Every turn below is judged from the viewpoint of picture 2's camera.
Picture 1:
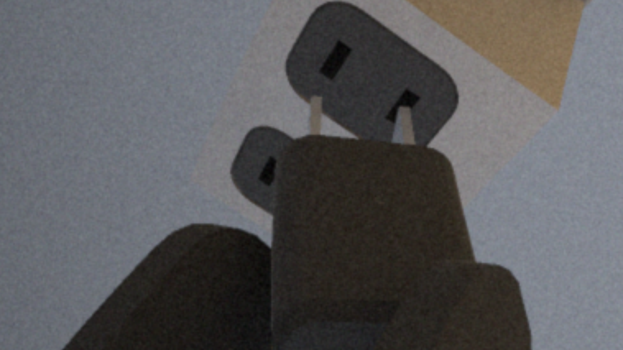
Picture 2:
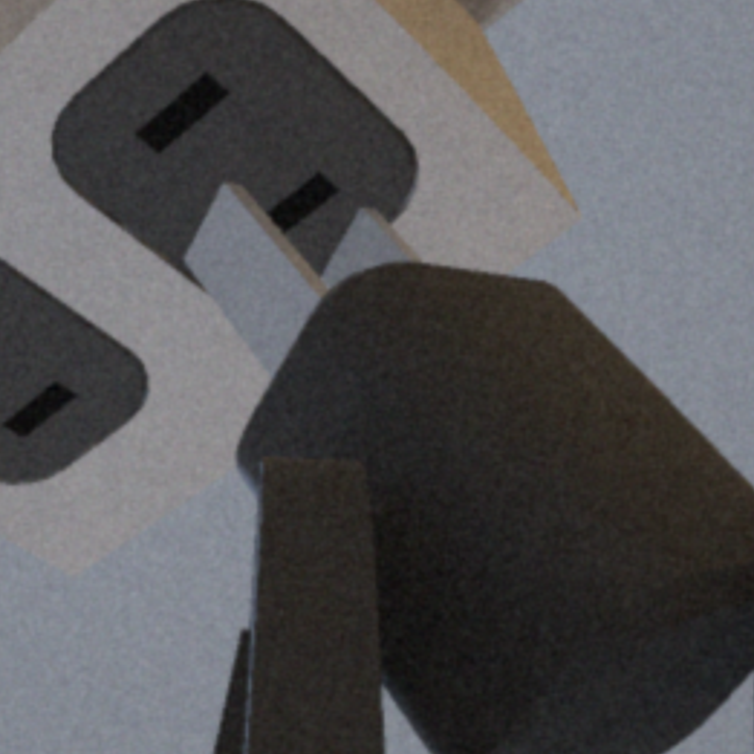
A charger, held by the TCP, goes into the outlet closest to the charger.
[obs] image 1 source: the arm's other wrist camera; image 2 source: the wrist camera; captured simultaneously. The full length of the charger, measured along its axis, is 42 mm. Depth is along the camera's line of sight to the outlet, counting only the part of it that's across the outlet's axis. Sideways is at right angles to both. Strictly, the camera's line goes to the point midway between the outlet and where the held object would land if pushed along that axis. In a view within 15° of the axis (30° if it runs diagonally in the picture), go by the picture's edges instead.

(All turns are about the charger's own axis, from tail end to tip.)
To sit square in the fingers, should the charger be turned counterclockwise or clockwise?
counterclockwise
